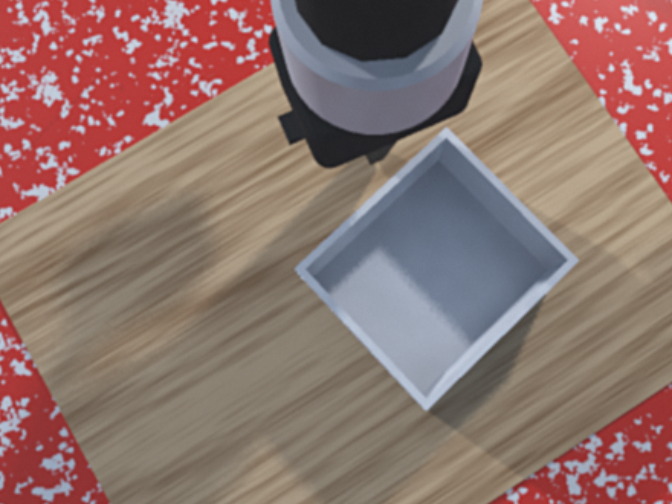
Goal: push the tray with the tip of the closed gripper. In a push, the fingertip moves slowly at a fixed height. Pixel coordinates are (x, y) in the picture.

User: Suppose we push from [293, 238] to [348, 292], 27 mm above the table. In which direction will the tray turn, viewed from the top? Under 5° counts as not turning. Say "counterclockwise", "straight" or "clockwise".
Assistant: counterclockwise
